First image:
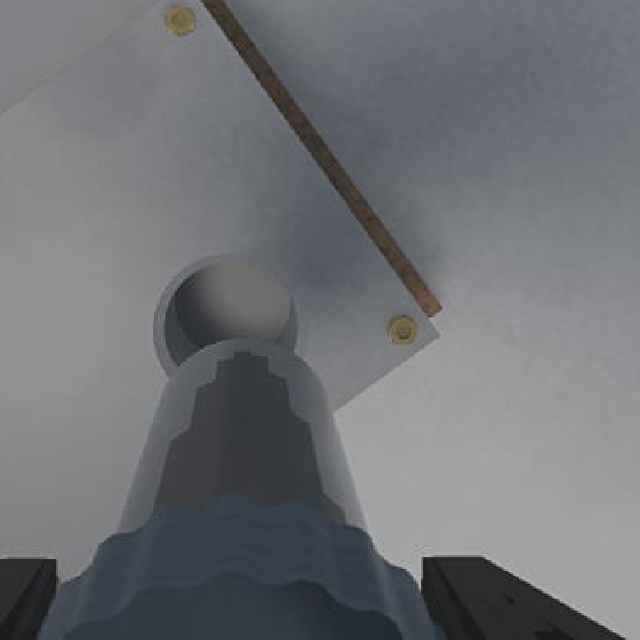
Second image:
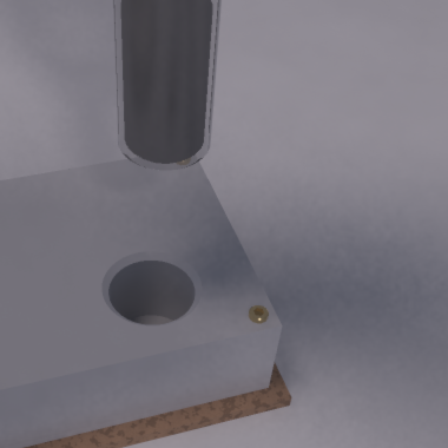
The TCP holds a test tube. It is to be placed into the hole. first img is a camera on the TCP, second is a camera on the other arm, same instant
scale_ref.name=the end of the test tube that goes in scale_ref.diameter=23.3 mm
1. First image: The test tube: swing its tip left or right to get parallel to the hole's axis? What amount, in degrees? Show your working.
Tip at (244, 424)
30 mm back along its center line: (242, 531)
If it were straight, that would be at (245, 531)
The difference has a component of 2.4 px left
At about 10.39 px/mm, that's 2.4 / 10.39 = 0.2 mm
Its tail end leans asin(0.2 / 30) = 0° that way
Final answer: 0°
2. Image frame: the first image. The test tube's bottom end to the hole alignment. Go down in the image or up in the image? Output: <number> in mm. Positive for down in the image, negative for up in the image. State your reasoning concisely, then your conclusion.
Tip at (244, 424), hole at (231, 330)
Gap along the axis ≈ 54.3 mm
Pushed straight in, it lands at (243, 328)
Its miss has a component of 1.5 px up in the image
Scale that way ≈ 5.1 px/mm
Offset = 1.5 / 5.1 = 0.3 mm
Final answer: +0.3
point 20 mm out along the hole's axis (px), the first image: (229, 357)
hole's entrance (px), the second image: (152, 287)
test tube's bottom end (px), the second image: (164, 143)
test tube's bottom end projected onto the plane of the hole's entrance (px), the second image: (160, 288)
